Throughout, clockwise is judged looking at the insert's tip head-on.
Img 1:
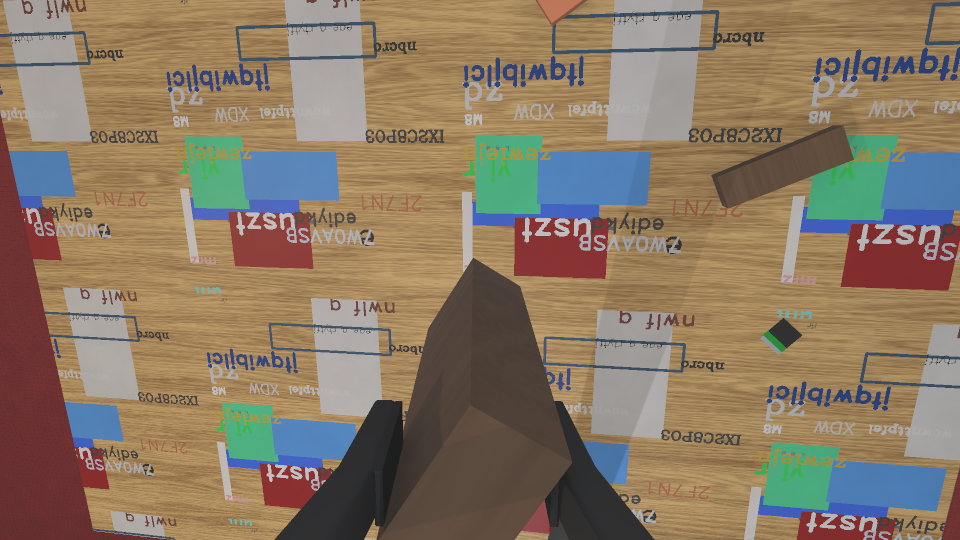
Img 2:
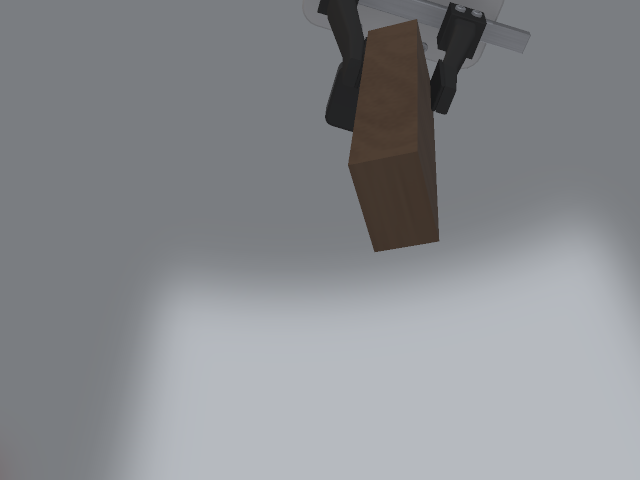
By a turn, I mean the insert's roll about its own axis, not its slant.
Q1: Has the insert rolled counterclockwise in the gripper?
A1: yes
